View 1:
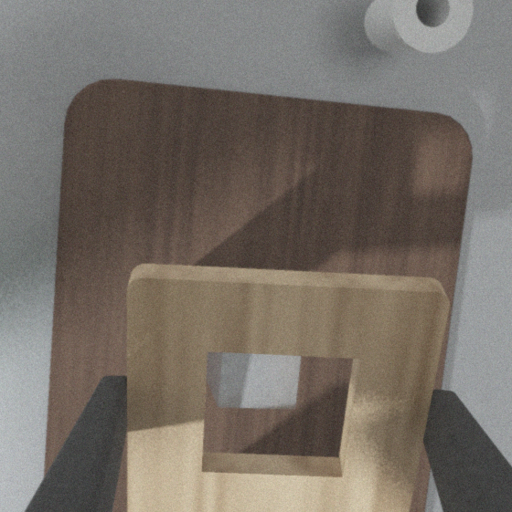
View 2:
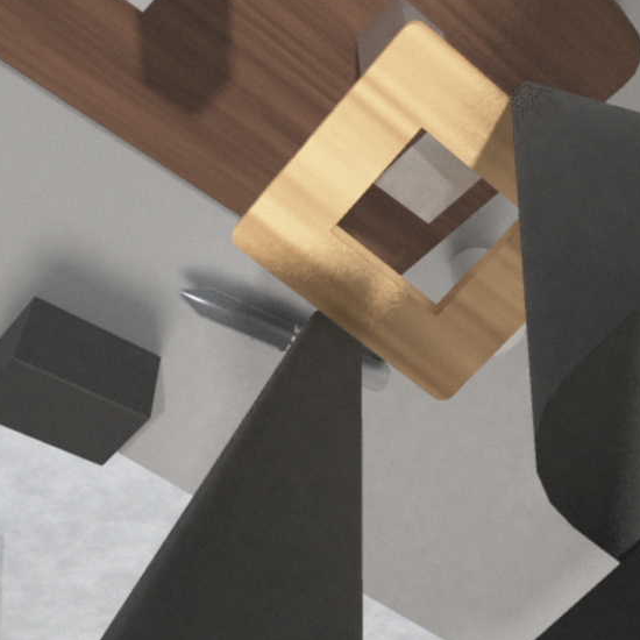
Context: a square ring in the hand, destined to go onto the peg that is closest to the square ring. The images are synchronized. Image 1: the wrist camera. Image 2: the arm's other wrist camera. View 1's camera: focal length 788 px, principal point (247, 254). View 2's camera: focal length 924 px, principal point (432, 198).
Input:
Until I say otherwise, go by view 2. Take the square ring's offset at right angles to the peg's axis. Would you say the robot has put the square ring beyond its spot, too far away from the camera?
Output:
No
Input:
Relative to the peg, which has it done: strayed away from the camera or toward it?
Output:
toward
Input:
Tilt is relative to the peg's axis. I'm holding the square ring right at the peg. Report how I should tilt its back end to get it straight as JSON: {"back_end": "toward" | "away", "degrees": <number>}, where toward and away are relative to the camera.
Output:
{"back_end": "away", "degrees": 18.3}
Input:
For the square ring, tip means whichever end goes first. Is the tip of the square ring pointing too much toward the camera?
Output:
No
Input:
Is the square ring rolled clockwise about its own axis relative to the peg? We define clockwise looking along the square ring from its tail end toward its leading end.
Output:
No
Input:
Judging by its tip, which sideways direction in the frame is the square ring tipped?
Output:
Right
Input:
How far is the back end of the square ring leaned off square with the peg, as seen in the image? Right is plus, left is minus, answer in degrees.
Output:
-3.6°
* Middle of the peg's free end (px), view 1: (260, 370)
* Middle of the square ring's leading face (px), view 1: (276, 398)
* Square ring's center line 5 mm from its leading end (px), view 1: (277, 416)
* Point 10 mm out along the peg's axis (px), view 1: (272, 387)
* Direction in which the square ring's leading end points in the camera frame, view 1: [-0.01, -0.43, 0.90]
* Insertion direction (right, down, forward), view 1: [-0.18, -0.16, 0.97]
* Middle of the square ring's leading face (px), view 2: (429, 215)
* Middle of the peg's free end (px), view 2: (428, 179)
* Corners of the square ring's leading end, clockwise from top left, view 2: (413, 13), (629, 201), (443, 391), (231, 228)
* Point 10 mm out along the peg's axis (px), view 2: (435, 210)
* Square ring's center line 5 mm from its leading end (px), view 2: (429, 224)
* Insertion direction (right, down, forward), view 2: [-0.12, -0.58, 0.81]
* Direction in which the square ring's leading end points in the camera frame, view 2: [0.00, -0.31, 0.95]
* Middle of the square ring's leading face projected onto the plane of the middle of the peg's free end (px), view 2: (422, 176)
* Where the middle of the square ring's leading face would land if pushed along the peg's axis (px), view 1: (262, 376)
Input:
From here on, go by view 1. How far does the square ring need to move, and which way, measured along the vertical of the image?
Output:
1 mm toward the top
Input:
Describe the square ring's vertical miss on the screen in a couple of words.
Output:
Too far down
